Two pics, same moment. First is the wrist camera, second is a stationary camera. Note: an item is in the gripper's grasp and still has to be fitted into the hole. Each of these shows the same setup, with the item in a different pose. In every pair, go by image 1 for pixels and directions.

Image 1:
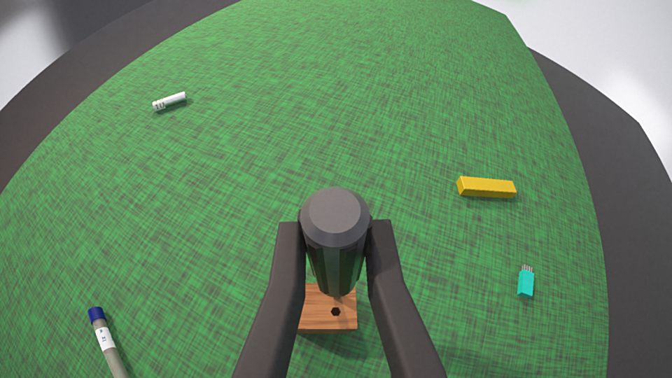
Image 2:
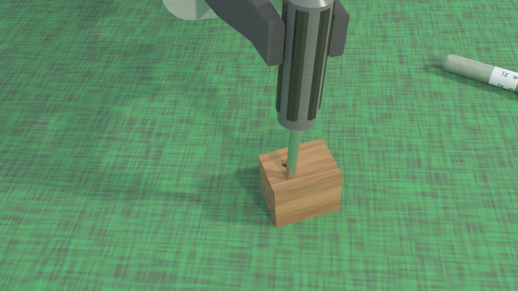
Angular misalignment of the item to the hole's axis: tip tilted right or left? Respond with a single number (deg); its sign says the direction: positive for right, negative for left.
+5.7
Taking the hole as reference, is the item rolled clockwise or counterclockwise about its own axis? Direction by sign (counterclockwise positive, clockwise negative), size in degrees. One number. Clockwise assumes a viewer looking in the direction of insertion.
-15.0
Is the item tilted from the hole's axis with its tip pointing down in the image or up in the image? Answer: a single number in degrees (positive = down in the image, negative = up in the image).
-1.0
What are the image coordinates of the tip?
(336, 295)
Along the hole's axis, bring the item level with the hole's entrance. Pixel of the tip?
(336, 296)
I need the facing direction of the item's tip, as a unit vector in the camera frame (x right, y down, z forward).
[0.01, 0.59, 0.81]

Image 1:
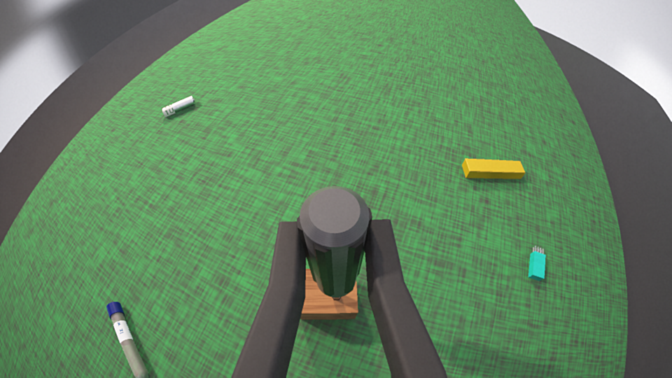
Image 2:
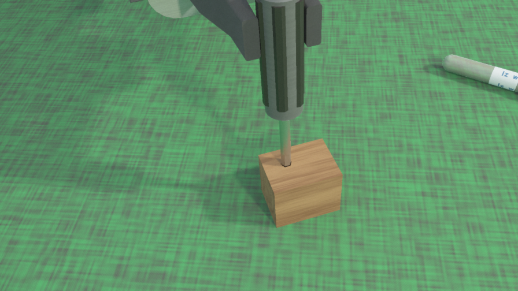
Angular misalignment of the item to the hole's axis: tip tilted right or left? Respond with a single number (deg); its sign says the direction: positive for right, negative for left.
0.0
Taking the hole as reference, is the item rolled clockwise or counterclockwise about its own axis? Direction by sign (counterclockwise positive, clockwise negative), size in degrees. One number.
0.0
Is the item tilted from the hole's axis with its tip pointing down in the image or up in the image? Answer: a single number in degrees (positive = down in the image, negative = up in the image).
0.0
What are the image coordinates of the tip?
(336, 296)
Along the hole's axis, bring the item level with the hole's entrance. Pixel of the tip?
(336, 296)
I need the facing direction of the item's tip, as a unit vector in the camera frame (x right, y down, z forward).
[0.01, 0.59, 0.81]

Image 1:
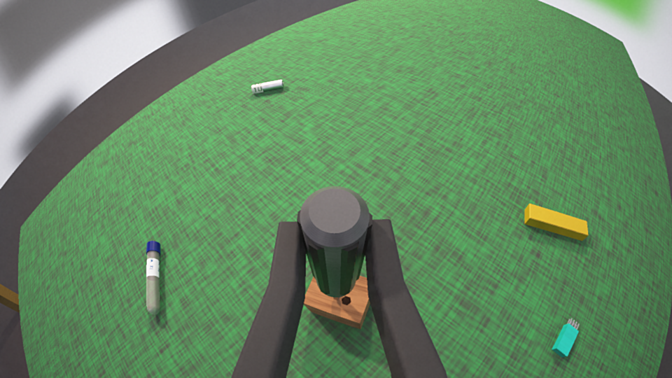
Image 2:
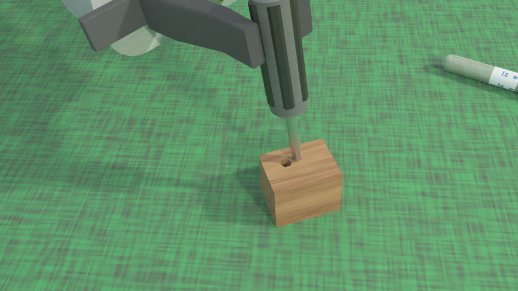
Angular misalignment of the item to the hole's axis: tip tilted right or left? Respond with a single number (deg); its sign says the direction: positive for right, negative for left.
-5.3
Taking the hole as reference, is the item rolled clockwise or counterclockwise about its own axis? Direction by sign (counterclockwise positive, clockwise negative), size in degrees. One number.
+10.1
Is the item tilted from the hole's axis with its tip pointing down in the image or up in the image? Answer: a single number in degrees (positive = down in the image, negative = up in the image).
-2.1
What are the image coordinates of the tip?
(336, 296)
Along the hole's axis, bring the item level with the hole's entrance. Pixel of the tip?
(336, 296)
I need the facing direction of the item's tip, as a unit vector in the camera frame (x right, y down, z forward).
[0.01, 0.59, 0.81]

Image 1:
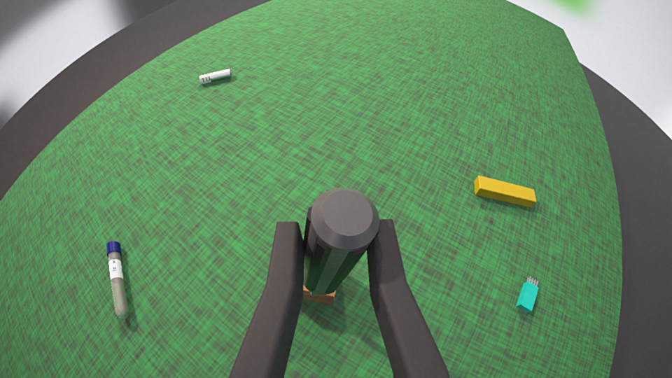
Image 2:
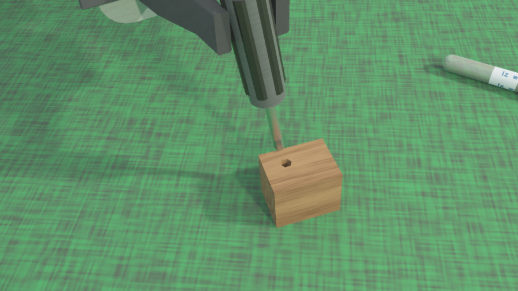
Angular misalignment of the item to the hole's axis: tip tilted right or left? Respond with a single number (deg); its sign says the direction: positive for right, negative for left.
-7.1
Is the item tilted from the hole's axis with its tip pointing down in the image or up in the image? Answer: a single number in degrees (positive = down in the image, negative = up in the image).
-1.0
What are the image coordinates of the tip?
(314, 292)
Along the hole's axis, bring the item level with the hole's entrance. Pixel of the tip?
(314, 292)
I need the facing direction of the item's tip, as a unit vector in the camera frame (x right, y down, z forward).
[-0.16, 0.56, 0.81]

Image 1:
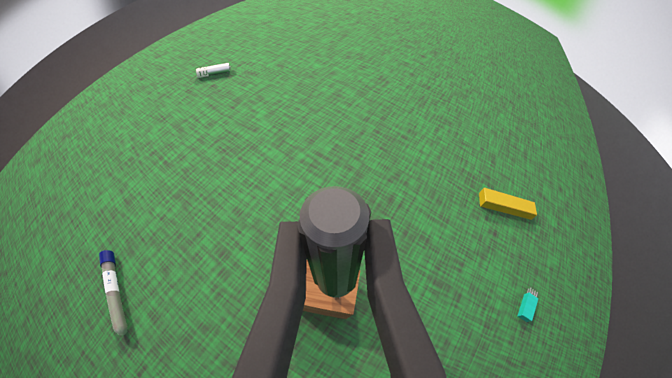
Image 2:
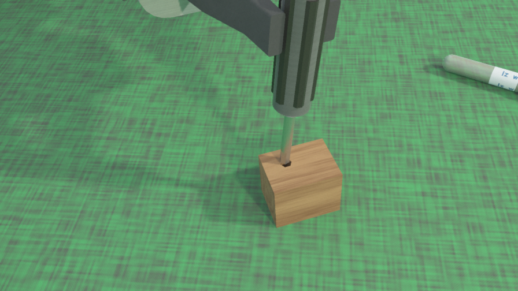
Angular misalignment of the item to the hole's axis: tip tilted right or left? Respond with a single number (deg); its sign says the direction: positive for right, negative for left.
+6.4
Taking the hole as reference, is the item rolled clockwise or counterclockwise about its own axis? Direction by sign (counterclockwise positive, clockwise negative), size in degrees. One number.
+20.1
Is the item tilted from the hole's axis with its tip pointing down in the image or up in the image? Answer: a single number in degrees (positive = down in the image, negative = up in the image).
+1.7
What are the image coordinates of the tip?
(336, 296)
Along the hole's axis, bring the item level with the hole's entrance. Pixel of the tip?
(336, 296)
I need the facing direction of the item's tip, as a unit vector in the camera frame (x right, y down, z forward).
[0.01, 0.59, 0.81]
